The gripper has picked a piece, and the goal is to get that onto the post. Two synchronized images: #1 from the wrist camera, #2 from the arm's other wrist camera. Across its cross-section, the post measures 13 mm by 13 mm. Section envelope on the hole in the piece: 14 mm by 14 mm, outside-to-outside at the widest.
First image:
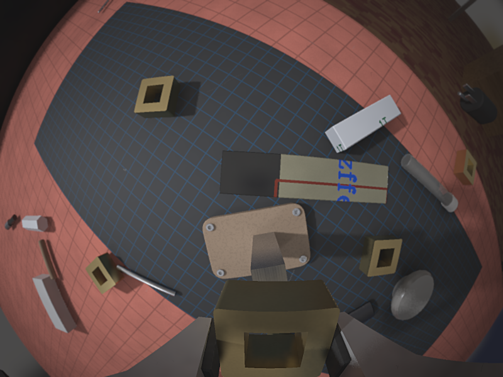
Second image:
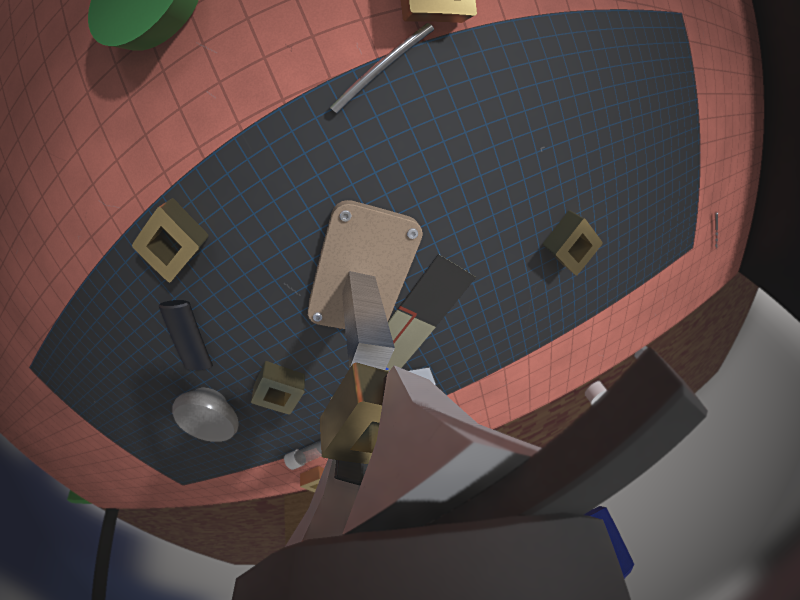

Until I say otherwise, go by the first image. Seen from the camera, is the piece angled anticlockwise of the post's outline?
No
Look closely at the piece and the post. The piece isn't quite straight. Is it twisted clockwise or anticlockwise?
clockwise
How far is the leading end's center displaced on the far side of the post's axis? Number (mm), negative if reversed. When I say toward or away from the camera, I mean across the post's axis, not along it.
2
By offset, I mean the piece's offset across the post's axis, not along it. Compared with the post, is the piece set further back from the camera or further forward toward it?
Further back
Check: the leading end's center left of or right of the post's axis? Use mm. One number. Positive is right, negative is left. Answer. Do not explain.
-1
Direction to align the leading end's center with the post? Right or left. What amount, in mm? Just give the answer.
right, 1 mm
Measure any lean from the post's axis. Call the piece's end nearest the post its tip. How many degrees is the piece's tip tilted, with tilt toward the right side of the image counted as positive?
2.3°
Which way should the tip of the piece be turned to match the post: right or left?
Left
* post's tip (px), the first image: (270, 282)
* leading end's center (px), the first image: (273, 318)
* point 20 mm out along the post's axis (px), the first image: (274, 313)
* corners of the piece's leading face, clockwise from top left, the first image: (225, 278), (324, 278), (311, 345), (229, 345)
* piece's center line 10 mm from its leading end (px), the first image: (274, 341)
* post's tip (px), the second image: (371, 359)
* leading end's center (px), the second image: (375, 402)
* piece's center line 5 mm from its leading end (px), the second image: (378, 415)
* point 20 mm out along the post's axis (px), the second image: (380, 403)
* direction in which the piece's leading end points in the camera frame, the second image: [-0.21, -0.51, 0.83]
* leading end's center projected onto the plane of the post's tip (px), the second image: (367, 357)
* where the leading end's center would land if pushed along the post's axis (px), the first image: (269, 286)
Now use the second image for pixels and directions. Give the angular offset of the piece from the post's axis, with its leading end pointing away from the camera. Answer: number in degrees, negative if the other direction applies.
2.2
